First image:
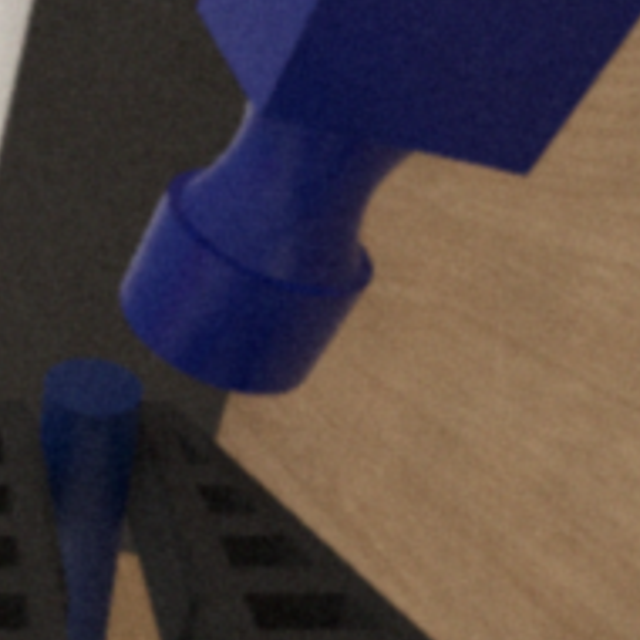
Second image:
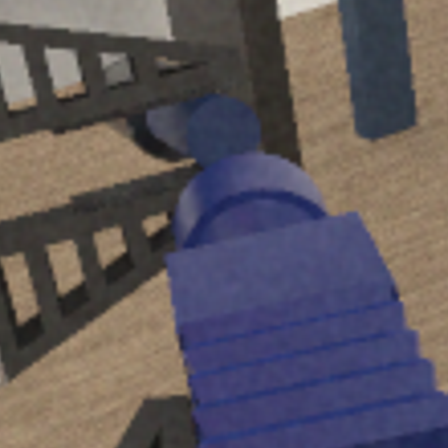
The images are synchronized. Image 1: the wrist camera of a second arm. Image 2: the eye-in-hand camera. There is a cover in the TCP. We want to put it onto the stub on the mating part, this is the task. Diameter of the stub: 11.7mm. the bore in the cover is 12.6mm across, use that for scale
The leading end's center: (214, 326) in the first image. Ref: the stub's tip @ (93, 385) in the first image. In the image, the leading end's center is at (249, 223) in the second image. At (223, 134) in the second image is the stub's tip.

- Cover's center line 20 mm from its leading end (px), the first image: (294, 181)
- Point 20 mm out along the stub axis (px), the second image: (249, 145)
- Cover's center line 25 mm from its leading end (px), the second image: (272, 299)
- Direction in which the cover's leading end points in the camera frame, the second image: [0.00, -0.41, 0.91]
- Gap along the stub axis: 9 mm
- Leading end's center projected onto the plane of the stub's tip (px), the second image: (237, 215)
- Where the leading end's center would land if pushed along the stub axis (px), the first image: (202, 389)

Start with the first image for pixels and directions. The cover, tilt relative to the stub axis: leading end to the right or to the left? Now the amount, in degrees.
15° left

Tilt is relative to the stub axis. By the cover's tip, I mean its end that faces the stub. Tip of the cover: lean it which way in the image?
Right

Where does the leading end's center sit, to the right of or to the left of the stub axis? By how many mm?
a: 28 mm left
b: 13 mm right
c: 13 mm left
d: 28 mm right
b

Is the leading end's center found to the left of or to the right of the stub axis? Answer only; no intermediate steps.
Right

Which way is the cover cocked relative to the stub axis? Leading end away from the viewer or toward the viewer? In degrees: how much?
3° away

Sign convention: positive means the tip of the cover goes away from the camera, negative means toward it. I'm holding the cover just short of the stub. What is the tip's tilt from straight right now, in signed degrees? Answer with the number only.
3

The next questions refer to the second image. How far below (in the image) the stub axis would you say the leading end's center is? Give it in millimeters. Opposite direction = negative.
13

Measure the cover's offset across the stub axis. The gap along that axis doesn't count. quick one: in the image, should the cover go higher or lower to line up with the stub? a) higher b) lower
a
